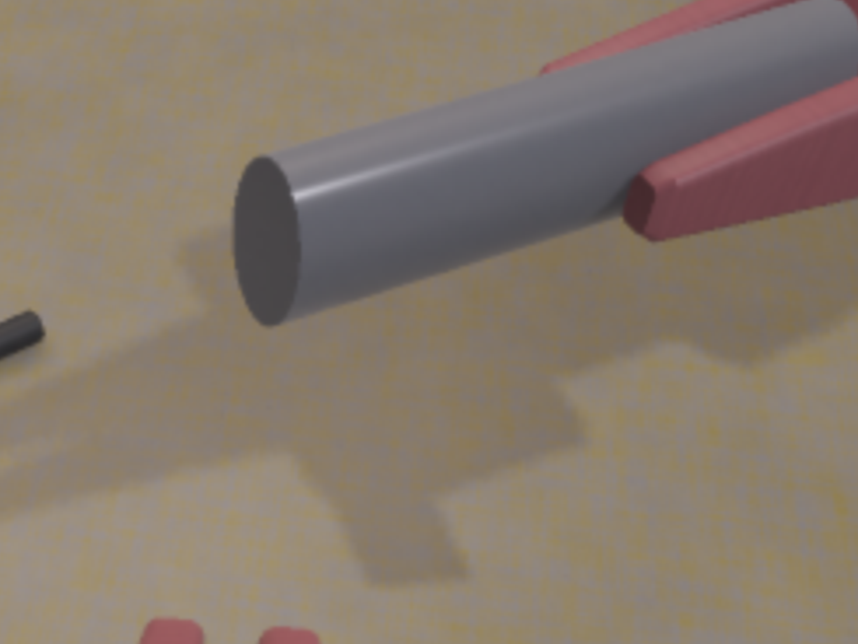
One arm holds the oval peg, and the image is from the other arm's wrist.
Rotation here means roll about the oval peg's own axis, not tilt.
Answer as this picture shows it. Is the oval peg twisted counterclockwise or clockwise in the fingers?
clockwise
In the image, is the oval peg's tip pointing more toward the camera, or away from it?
toward
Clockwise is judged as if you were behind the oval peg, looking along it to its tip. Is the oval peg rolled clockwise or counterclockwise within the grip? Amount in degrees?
15 degrees counterclockwise
